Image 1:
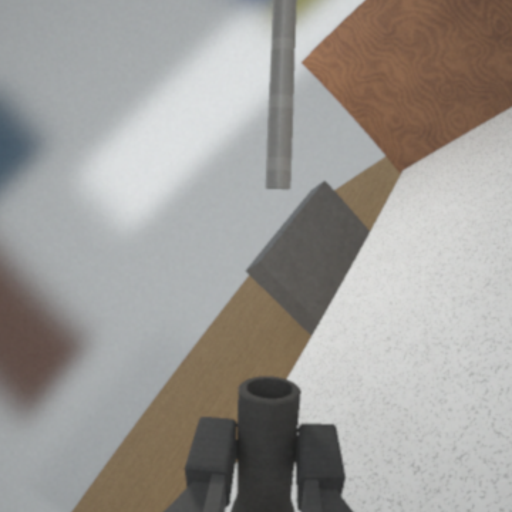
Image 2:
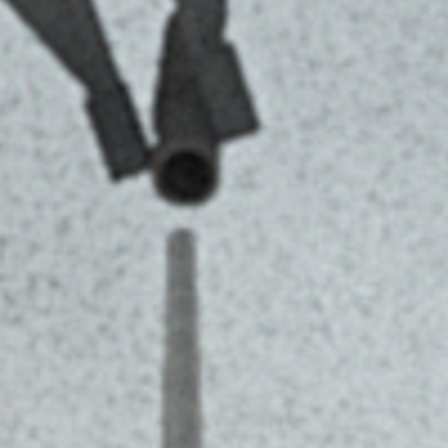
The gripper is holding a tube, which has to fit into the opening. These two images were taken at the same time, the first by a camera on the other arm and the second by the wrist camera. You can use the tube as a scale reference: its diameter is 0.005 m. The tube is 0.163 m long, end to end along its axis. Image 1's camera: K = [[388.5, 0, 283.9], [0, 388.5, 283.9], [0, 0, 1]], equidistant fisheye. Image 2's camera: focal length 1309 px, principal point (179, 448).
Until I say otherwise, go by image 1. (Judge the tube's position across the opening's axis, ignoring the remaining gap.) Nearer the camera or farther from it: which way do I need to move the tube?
Farther from it.
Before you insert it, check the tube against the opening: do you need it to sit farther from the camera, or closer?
Farther
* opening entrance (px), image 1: (269, 388)
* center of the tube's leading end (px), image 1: (278, 188)
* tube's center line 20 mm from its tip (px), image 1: (281, 90)
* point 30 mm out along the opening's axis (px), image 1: (277, 252)
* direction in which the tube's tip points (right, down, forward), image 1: [-0.03, 0.98, 0.20]
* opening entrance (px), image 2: (185, 174)
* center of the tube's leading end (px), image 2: (181, 241)
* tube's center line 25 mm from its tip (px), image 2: (181, 296)
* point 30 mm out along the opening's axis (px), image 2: (183, 228)
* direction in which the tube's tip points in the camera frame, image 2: [0.00, -0.46, 0.89]
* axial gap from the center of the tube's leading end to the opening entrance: 43 mm
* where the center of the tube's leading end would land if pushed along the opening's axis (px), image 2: (185, 163)
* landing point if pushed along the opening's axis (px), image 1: (266, 392)
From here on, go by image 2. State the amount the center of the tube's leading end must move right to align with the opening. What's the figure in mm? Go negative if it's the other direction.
0
